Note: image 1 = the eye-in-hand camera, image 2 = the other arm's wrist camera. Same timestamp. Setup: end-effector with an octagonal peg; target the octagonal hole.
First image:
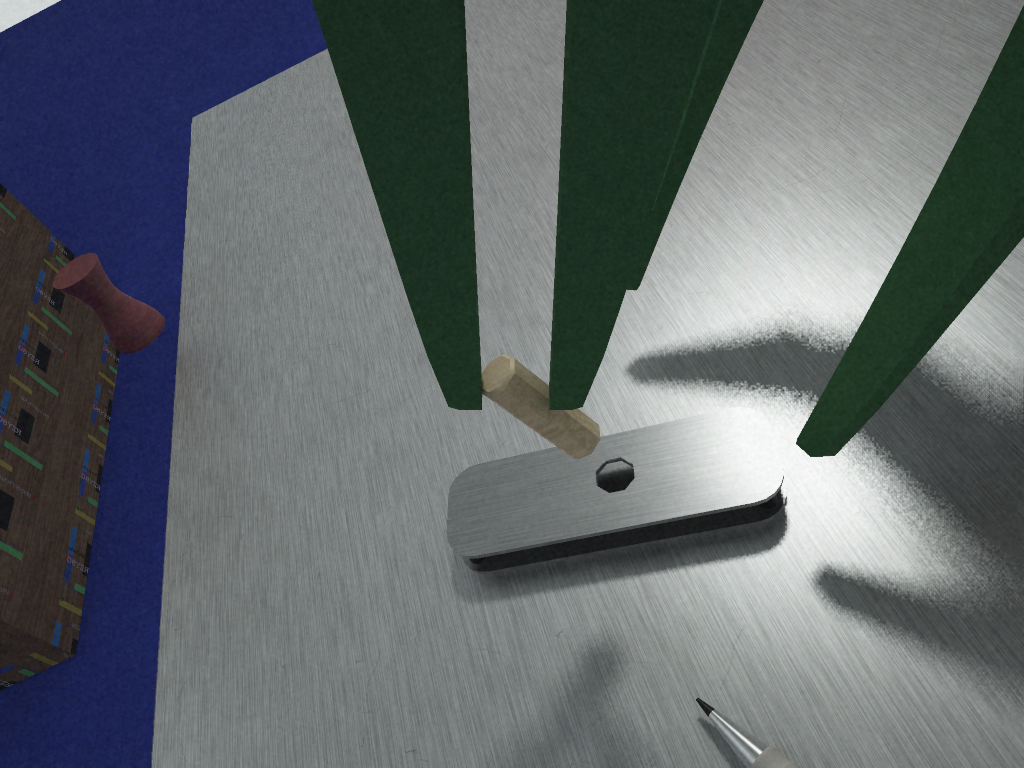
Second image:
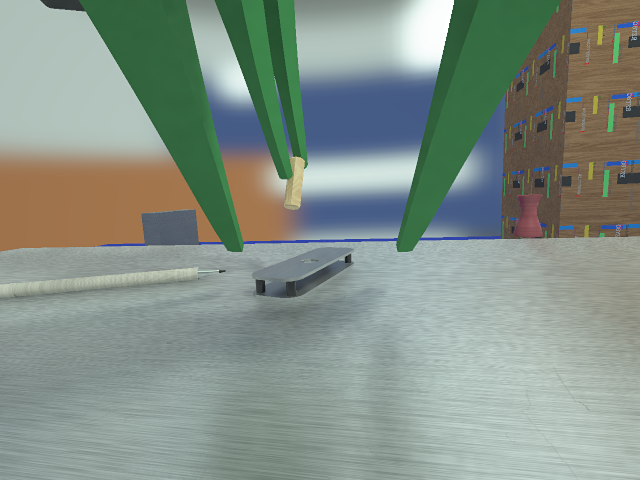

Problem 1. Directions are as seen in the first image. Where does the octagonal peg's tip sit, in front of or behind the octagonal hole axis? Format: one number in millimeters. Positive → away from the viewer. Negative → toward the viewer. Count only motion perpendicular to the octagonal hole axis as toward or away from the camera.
-11
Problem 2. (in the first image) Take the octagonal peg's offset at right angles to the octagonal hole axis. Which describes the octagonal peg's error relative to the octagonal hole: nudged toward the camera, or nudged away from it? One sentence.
It's nudged toward the camera.
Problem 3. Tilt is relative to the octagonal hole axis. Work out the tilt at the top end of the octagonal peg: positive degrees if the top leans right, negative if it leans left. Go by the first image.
-19°
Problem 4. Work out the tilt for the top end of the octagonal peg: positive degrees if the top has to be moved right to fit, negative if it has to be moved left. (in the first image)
+19°
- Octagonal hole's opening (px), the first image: (614, 474)
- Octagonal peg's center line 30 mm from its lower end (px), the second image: (296, 162)
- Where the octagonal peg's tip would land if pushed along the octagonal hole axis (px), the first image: (618, 510)
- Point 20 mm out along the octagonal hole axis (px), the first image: (595, 433)
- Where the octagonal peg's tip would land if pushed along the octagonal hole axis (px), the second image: (294, 259)
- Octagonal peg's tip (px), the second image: (291, 207)
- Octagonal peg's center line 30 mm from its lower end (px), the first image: (501, 378)
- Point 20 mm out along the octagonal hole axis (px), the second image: (308, 228)
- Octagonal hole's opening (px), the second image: (310, 260)
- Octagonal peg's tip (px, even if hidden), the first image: (584, 441)
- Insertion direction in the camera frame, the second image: [0.05, 0.99, 0.14]
